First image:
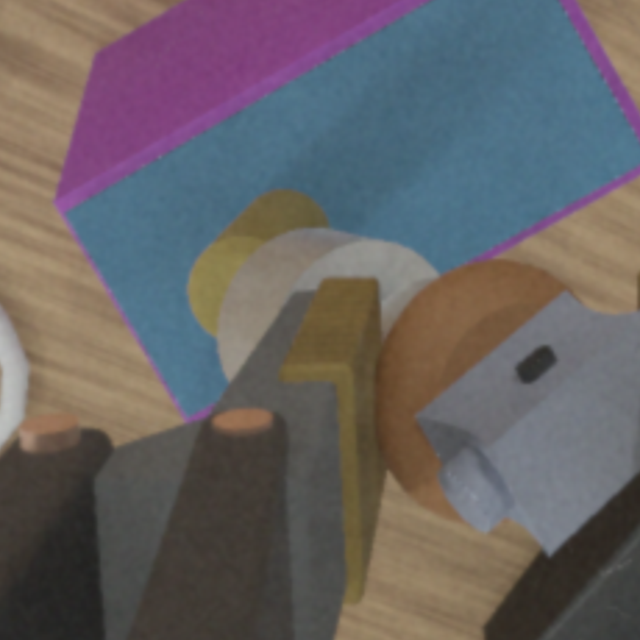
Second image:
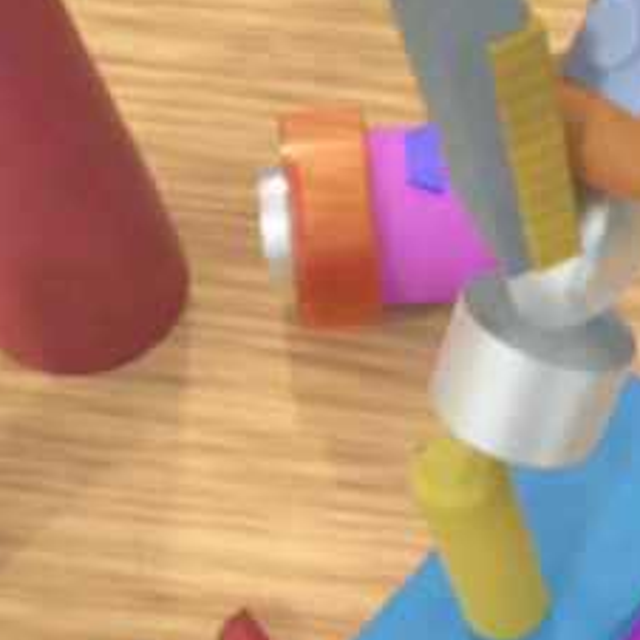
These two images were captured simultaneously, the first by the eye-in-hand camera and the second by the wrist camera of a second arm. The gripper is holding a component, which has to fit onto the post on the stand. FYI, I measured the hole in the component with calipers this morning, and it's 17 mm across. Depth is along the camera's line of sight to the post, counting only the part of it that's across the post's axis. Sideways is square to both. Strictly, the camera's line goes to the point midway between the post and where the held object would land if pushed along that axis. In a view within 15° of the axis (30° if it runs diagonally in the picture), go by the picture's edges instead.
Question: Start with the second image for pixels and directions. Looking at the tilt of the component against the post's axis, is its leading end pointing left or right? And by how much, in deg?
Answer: left, 32°
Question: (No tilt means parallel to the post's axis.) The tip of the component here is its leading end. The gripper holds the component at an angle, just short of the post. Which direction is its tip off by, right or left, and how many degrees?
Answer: Left, 32 degrees
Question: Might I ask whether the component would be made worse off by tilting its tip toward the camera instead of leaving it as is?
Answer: Yes
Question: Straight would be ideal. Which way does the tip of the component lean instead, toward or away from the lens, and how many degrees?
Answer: Toward the lens, 9°
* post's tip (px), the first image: (240, 294)
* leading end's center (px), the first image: (308, 326)
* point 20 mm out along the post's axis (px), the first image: (213, 331)
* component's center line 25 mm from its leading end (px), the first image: (400, 358)
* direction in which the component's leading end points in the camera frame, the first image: [-0.50, -0.02, 0.87]
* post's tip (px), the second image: (454, 460)
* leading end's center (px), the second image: (512, 413)
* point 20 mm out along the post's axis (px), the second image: (423, 372)
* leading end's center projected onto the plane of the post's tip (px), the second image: (521, 444)
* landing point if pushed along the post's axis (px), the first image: (315, 312)
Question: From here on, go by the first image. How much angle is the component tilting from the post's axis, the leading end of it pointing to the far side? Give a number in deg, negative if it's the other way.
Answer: +22
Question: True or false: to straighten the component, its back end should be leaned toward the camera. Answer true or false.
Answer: false
